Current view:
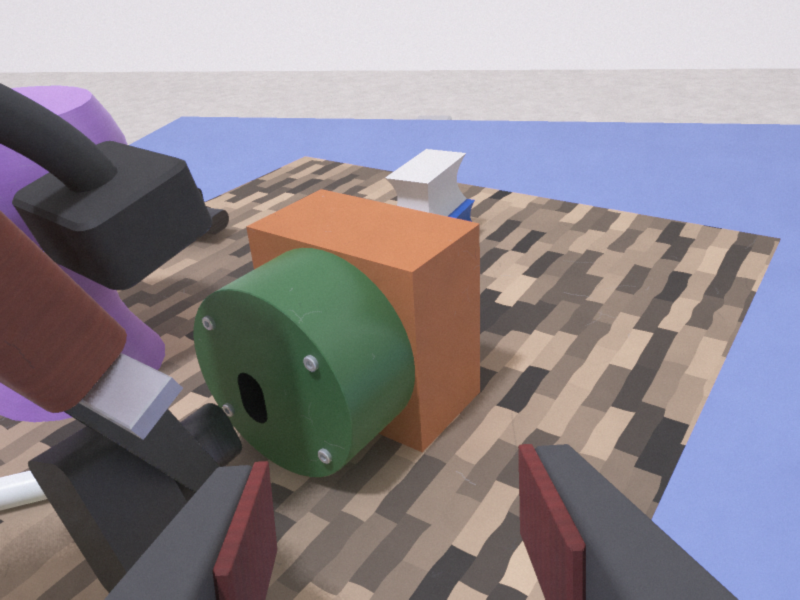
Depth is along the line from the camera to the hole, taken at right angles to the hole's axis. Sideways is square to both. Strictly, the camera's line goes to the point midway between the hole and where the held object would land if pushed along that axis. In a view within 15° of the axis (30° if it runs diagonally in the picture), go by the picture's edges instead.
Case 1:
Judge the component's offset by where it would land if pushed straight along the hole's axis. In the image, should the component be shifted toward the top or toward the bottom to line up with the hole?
Toward the top
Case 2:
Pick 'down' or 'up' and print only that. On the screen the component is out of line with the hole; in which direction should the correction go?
up
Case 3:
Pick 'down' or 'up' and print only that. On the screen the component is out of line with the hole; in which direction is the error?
down
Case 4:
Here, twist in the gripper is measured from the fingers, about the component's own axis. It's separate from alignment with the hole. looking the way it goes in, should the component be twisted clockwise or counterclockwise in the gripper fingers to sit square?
clockwise
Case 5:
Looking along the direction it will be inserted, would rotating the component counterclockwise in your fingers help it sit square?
No
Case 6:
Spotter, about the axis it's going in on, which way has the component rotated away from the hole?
Counterclockwise
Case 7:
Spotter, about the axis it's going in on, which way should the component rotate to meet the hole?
Clockwise
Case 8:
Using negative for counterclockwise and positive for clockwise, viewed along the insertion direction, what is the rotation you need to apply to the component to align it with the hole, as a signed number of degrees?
+21.9°
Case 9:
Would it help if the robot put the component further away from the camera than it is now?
Yes
